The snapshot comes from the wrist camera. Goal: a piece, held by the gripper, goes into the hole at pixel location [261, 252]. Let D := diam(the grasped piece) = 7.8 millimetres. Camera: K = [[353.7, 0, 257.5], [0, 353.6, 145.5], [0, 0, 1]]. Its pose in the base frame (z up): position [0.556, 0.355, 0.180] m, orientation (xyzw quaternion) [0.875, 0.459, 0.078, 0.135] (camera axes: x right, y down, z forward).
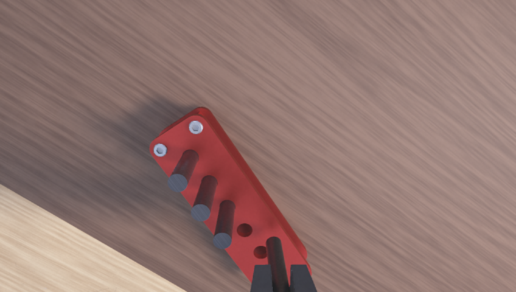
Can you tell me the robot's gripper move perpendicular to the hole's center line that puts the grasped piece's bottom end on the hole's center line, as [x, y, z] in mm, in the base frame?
[6.0, -11.3, 0.0]
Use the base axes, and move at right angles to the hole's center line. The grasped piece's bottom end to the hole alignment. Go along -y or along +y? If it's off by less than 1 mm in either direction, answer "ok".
-y
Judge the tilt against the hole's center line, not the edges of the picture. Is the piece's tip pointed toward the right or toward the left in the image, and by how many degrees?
Toward the left, 2°
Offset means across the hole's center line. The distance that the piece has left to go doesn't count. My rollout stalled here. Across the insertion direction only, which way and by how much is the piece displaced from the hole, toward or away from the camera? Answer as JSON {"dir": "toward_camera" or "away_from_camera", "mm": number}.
{"dir": "toward_camera", "mm": 11.0}
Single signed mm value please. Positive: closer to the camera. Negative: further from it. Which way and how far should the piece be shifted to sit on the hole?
-11.0
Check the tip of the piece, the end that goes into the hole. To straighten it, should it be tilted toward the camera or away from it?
Away from it
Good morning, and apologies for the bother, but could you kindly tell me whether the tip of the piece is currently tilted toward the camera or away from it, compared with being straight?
Toward
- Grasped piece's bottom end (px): (273, 243)
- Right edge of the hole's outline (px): (268, 251)
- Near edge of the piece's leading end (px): (273, 236)
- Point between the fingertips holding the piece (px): (280, 283)
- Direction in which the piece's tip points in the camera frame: [-0.05, -0.35, 0.94]
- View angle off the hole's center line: 35°
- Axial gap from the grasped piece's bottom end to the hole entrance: 8.9 mm
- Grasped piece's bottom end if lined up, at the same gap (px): (261, 262)
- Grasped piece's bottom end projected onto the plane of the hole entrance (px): (272, 233)
